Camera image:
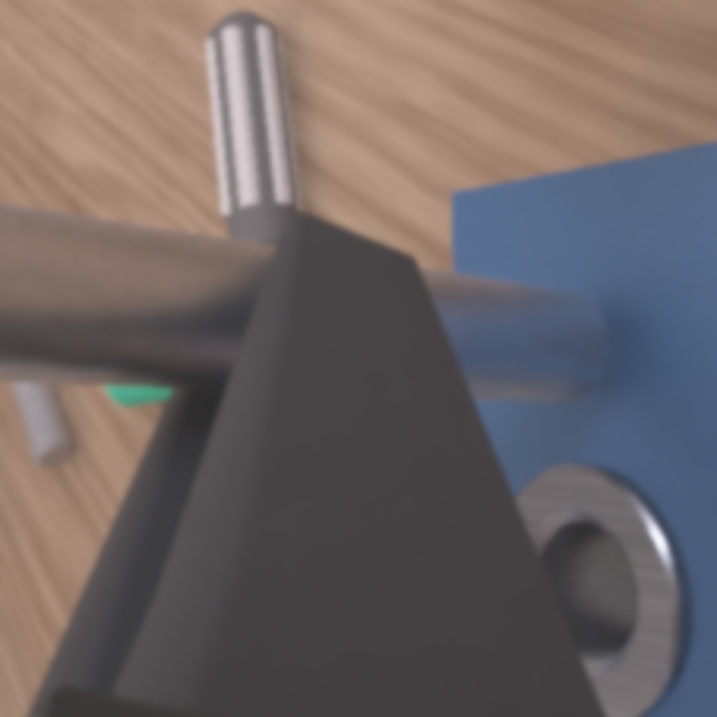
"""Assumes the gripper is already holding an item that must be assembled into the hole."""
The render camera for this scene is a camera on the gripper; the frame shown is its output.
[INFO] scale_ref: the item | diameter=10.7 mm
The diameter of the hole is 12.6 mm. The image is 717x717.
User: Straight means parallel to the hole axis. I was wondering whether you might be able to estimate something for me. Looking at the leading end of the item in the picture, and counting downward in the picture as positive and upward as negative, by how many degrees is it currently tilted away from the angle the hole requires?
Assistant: +3°

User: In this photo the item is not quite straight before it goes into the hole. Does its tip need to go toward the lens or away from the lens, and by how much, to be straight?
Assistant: Toward the lens, 6°

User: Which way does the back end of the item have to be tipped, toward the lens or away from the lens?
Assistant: Away from the lens

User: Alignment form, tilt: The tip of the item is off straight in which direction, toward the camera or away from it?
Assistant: The tip is off straight by 6° away from the camera.

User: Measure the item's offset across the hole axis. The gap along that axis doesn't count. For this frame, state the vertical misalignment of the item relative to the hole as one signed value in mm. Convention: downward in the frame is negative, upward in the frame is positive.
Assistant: +22.3 mm
